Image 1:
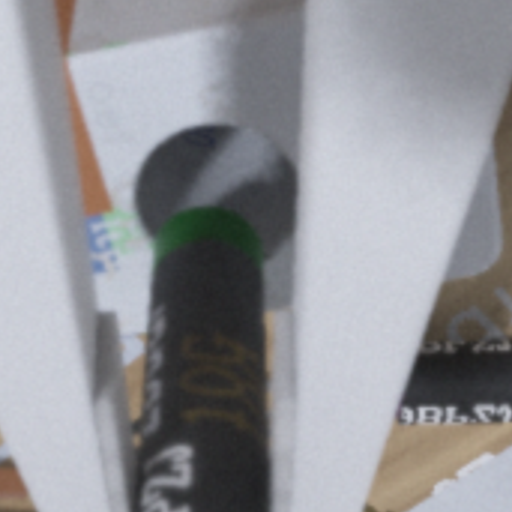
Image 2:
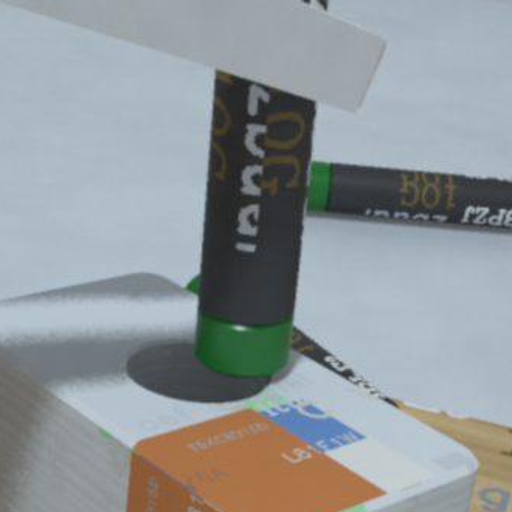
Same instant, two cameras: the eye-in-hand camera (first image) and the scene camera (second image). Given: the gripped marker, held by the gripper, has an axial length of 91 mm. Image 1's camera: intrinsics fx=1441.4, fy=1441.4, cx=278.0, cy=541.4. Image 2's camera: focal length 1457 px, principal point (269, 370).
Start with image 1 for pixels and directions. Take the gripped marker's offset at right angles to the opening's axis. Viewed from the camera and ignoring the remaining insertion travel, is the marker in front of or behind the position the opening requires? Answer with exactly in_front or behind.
behind
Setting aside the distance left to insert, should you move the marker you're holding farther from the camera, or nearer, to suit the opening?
Nearer
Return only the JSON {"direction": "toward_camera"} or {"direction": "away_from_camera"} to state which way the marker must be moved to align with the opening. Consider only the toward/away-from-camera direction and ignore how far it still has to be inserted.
{"direction": "toward_camera"}
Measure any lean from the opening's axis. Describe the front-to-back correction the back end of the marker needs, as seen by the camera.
Leaning away from the camera
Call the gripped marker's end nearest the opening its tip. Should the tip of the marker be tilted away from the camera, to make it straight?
No
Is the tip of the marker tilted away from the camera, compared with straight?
Yes
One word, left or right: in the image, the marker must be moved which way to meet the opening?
right
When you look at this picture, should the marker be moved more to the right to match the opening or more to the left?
right
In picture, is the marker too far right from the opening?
No
